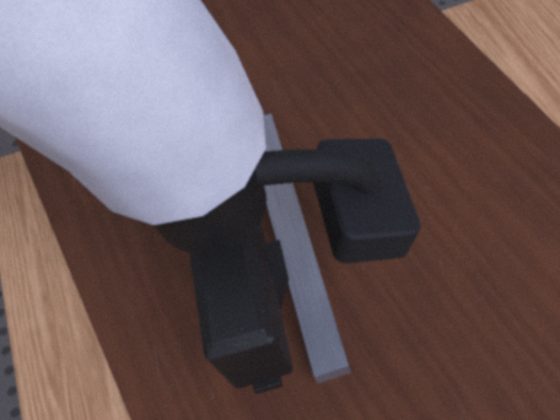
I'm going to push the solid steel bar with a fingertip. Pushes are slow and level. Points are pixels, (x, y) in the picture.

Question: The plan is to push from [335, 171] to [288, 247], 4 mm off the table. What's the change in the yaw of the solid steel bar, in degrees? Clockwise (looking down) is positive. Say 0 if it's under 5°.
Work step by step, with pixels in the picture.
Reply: In the picture, it goes mostly down.
The center of mass is at [291, 234].
The push's line passes through the center of mass.
Pushing down, through the center of mass, slides it with almost no turn.
Answer: 0
